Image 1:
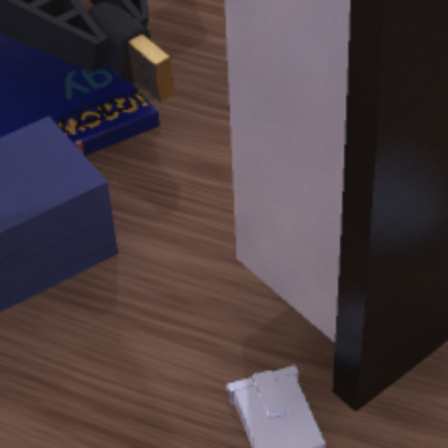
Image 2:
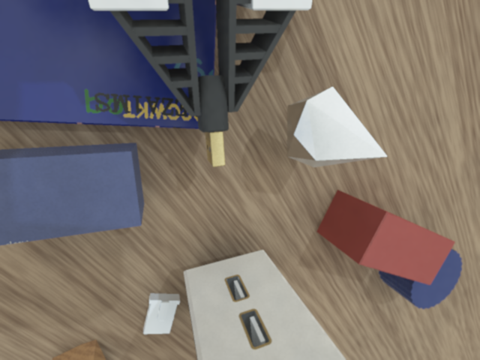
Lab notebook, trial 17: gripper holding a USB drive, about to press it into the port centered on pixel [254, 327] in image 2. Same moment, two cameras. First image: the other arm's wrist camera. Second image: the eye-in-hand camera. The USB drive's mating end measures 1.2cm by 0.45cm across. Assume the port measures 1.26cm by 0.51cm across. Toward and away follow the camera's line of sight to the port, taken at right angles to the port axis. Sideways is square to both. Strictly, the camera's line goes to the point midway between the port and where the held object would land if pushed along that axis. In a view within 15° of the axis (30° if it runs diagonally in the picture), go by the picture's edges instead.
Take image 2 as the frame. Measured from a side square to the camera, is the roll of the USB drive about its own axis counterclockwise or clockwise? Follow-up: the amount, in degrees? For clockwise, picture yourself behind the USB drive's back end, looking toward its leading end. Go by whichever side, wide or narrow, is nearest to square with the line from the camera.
10 degrees counterclockwise
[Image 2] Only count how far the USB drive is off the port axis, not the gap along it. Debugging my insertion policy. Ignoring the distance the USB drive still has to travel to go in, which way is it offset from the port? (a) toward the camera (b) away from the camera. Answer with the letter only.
b
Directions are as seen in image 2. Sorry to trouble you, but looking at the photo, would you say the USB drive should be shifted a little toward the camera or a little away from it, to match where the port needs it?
toward
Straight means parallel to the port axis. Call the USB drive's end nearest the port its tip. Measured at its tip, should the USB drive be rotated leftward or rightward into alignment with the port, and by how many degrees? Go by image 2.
Rightward, 2°
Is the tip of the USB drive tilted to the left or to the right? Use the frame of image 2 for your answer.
The tip is tilted to the left.
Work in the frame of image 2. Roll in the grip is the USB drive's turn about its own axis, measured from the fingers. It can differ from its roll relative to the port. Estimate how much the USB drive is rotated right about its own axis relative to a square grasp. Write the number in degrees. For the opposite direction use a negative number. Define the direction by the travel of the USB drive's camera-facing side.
0
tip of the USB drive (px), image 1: (165, 80)
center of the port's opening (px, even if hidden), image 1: (299, 70)
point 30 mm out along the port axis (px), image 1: (203, 5)
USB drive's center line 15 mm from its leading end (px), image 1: (131, 51)
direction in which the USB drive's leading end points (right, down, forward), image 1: [0.61, 0.46, -0.65]
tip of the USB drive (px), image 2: (215, 162)
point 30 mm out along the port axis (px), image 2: (246, 244)
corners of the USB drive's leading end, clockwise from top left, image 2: (207, 160), (218, 159), (225, 165), (212, 167)
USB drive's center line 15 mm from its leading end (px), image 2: (212, 121)
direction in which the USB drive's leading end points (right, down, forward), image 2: [0.05, 0.96, 0.29]
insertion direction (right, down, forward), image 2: [0.09, 0.95, 0.30]
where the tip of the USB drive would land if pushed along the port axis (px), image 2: (228, 269)
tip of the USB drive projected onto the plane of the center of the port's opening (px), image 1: (298, 183)
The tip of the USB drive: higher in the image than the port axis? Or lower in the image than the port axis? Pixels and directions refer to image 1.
lower
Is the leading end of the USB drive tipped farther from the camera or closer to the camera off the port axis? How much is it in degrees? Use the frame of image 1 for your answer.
1 degree closer
